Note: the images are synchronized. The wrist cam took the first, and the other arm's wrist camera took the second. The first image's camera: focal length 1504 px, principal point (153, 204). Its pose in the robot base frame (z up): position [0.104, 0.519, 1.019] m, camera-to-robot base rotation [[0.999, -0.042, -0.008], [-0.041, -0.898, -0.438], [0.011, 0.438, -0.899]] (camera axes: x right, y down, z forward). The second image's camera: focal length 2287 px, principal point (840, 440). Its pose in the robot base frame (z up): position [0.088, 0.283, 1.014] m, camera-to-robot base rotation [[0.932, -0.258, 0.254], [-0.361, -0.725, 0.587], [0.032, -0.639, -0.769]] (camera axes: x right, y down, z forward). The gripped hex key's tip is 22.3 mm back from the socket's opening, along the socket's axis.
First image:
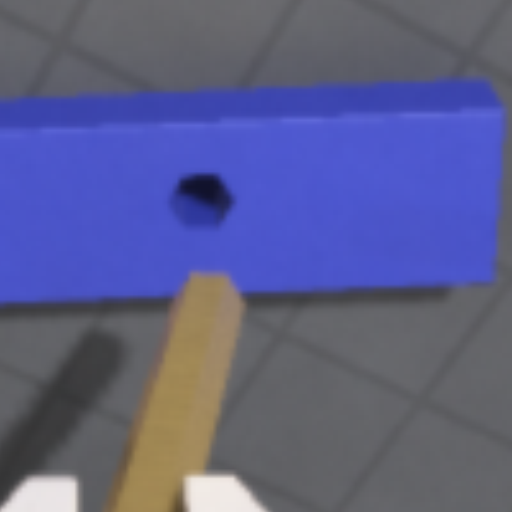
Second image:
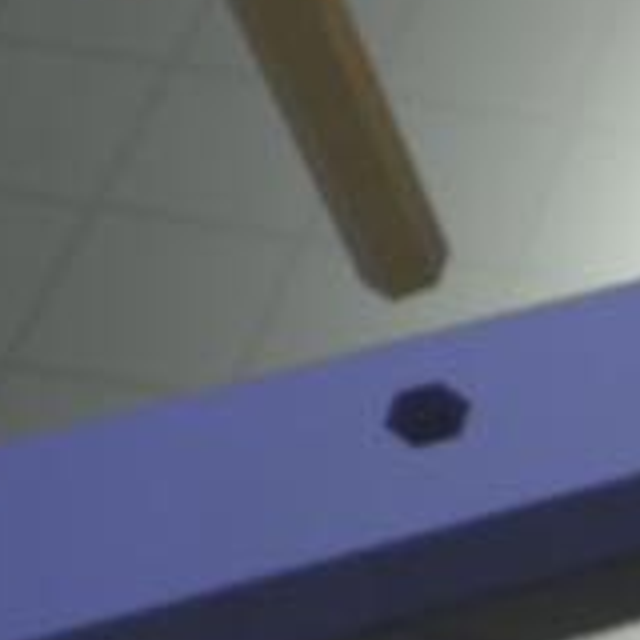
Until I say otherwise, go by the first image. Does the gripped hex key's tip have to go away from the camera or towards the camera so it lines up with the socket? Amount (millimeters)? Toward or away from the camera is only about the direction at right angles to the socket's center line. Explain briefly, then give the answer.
The first image: leading end at (209, 298), socket at (201, 201)
The second image: leading end at (408, 270), socket at (427, 414)
Let g be the gap along the axis, d the offset away from the first image's camera, and s the offset to the right in the first image
s ≈ 0.0 mm
In the first image it looks 11.6 mm out along the axis: 0.44 g + 0.9 d = 11.6
In the second image it looks 13.1 mm out along the axis: 0.66 g - 0.74 d + 0.14 s = 13.1
Solving: g = 22.2 mm, d = 2.1 mm
So: 2.1 mm towards

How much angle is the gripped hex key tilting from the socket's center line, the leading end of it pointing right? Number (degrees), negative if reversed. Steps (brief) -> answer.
Leading end at (209, 298)
30 mm back along its center line: (169, 441)
If it were straight, that would be at (223, 445)
The difference has a component of 53.4 px left
At about 9.89 px/mm, that's 53.4 / 9.89 = 5.4 mm
Its tail end leans asin(5.4 / 30) = 10° that way, so its leading end points right
So: 10

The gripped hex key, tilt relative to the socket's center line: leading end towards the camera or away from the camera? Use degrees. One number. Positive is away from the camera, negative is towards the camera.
1

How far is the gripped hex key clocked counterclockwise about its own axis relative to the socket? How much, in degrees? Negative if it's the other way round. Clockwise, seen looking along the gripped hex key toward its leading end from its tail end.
-1

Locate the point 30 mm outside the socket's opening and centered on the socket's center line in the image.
(211, 316)

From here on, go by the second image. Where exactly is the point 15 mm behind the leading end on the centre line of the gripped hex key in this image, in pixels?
(356, 156)

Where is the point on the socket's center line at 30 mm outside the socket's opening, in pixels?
(391, 195)

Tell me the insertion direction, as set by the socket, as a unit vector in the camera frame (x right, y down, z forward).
[-0.03, 0.64, 0.77]

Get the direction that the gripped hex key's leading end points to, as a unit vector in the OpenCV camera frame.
[0.14, 0.59, 0.79]

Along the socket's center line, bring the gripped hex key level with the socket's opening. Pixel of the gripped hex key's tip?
(433, 428)

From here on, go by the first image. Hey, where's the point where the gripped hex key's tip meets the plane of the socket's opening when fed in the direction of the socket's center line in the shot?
(202, 215)
